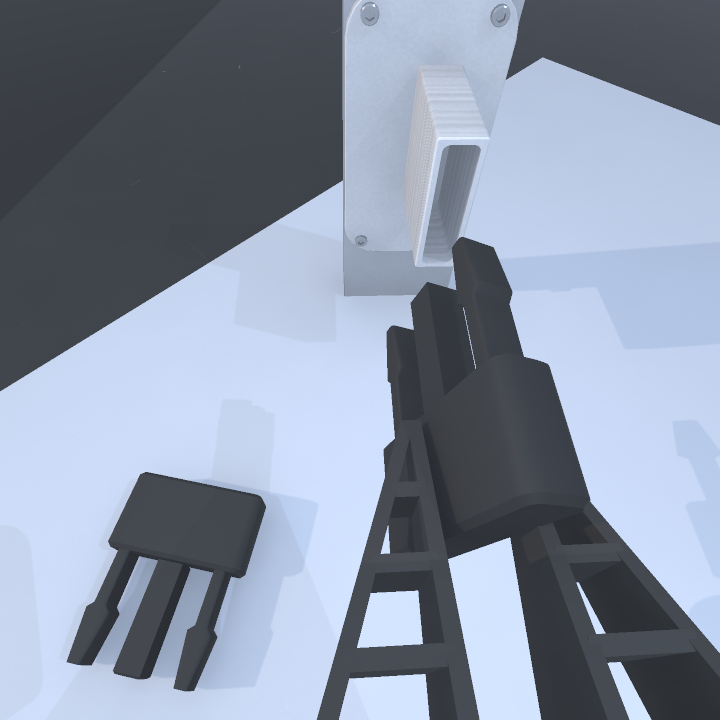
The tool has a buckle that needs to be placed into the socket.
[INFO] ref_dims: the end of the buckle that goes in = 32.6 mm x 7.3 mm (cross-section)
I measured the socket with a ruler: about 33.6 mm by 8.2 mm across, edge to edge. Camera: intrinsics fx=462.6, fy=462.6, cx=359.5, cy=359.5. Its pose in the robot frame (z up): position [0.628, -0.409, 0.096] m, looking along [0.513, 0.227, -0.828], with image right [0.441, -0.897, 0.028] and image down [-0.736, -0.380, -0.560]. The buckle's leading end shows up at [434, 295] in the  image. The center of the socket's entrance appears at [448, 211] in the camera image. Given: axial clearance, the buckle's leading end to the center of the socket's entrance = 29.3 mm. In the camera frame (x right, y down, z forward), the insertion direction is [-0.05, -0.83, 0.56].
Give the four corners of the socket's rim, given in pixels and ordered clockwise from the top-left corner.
[443, 145], [482, 145], [451, 263], [421, 263]

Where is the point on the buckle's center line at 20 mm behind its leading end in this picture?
[448, 383]

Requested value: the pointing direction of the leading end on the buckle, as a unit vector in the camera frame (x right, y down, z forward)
[-0.03, -0.83, 0.55]

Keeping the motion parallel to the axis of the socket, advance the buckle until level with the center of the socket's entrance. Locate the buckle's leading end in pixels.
[416, 200]

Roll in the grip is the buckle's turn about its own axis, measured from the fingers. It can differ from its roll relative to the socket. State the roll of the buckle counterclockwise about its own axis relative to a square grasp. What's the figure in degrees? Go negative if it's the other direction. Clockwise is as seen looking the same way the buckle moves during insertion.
-22

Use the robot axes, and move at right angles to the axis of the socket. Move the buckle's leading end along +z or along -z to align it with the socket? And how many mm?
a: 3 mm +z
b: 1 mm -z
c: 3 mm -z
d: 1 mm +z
c

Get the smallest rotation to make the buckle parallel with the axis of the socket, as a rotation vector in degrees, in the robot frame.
[0, 0, 1]

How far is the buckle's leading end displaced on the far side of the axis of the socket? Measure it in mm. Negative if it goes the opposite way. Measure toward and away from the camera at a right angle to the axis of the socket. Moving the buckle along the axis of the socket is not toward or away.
-6

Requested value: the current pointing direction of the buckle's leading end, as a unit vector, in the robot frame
[0.88, 0.47, 0.01]

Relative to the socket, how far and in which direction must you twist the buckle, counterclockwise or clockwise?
Twist it 22° counterclockwise.

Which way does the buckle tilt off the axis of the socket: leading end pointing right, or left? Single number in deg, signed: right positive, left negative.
1

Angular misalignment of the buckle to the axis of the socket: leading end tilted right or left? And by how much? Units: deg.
1° right
